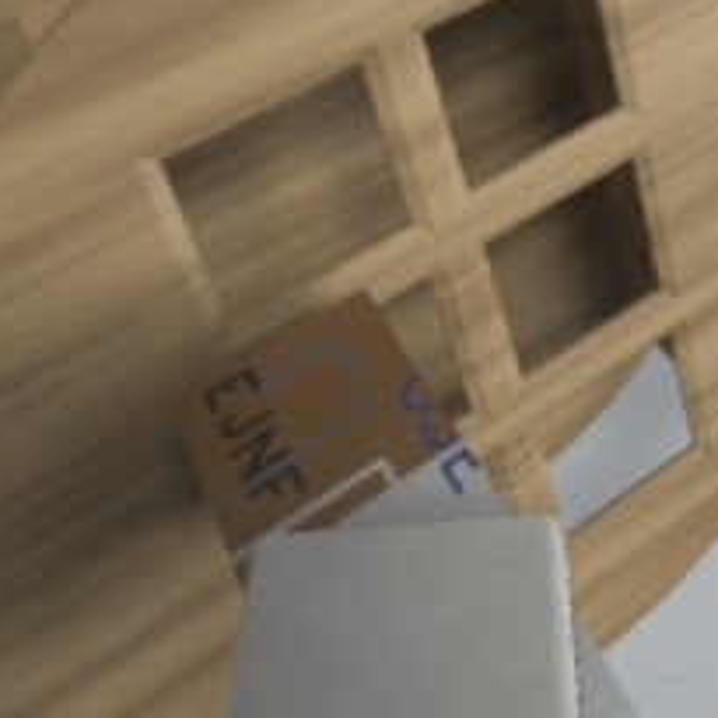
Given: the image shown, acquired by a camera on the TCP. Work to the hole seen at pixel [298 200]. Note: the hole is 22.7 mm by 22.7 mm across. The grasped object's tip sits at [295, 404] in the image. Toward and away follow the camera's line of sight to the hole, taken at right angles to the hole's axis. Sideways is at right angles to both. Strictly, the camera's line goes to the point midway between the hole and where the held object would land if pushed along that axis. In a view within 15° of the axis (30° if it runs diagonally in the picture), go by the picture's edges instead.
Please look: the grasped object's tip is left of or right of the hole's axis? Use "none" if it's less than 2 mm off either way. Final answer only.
left

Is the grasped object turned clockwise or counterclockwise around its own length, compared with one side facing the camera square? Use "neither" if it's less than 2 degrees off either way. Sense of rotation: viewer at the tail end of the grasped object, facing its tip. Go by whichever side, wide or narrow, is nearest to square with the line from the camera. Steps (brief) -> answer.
Across its tip, its midline runs from [200, 462] to [383, 349]
Square to the camera, that would run from [202, 465] to [382, 346]
So it's rolled about 3° clockwise
Answer: clockwise

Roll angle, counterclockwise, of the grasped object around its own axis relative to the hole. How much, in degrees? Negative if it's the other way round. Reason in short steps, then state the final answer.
Across its tip, its midline runs from [200, 462] to [383, 349]
Matched to the hole, that would run from [200, 462] to [383, 349]
So it's rolled about 0°
Answer: 0

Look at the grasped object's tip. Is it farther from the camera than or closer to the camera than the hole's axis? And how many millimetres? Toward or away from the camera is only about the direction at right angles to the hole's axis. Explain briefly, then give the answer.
Tip at [295, 404], hole at [298, 200]
Gap along the axis ≈ 3.3 mm
Pushed straight in, it lands at [285, 384]
Its miss has a component of 145.5 px farther from the camera
Scale that way ≈ 7.31 px/mm
Offset = 145.5 / 7.31 = 19.9 mm
Answer: 19.9 mm farther

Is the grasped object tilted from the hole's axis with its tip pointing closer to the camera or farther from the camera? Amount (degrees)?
8 degrees closer
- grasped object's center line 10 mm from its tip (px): [332, 479]
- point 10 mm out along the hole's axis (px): [332, 251]
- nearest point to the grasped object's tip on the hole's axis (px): [308, 215]
